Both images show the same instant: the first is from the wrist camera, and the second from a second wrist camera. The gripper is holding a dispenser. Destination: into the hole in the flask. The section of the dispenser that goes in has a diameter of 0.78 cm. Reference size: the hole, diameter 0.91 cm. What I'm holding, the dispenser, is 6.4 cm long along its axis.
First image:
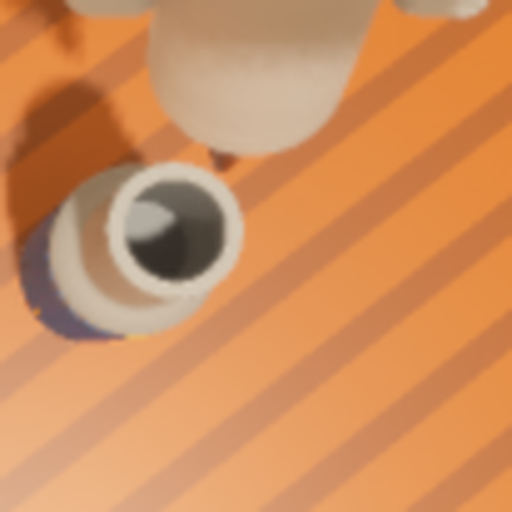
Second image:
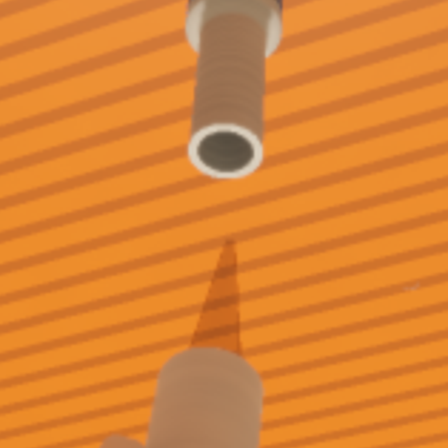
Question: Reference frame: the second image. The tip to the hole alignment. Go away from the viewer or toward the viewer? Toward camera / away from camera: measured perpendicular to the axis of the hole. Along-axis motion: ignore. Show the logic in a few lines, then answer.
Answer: Tip at (230, 243), hole at (225, 151)
Gap along the axis ≈ 21.8 mm
Pushed straight in, it lands at (236, 136)
Its miss has a component of 16.5 px toward the viewer
Scale that way ≈ 4.62 px/mm
Offset = 16.5 / 4.62 = 3.6 mm
Final answer: away
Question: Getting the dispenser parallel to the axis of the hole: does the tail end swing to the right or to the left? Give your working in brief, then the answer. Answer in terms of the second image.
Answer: Tip at (230, 243)
30 mm back along its center line: (208, 403)
If it were straight, that would be at (219, 433)
The difference has a component of 13.2 px to the left
At about 8.2 px/mm, that's 13.2 / 8.2 = 1.6 mm
Its tail end leans asin(1.6 / 30) = 3° that way, so its tip points to the right
Final answer: right
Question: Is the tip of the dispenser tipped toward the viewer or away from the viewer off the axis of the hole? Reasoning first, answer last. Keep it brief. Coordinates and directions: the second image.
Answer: Tip at (230, 243)
30 mm back along its center line: (208, 403)
If it were straight, that would be at (219, 433)
The difference has a component of 25.2 px toward the viewer
At about 4.94 px/mm, that's 25.2 / 4.94 = 5.1 mm
Its tail end leans asin(5.1 / 30) = 10° that way, so its tip points away from the viewer
Final answer: away
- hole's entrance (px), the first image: (175, 230)
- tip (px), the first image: (222, 163)
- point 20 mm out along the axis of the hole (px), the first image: (208, 214)
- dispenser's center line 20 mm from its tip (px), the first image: (239, 91)
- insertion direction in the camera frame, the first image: [-0.09, 0.14, 0.99]
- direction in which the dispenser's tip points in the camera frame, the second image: [0.12, -0.42, 0.90]
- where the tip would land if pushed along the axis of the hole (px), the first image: (184, 187)
